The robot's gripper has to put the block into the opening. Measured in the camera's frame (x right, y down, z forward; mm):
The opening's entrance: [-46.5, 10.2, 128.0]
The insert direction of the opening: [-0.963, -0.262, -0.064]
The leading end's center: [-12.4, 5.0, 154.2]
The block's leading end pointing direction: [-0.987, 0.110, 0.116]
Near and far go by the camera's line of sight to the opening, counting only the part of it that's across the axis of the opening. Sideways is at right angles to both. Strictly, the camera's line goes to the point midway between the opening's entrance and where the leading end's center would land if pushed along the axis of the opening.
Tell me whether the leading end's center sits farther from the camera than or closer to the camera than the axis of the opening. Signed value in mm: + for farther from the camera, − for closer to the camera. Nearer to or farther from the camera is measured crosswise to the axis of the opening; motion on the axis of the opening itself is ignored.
23
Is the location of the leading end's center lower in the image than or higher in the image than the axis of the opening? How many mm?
Higher, 16 mm
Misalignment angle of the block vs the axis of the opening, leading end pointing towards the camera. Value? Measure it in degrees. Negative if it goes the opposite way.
-13
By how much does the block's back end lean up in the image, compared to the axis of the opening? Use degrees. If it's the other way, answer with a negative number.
20
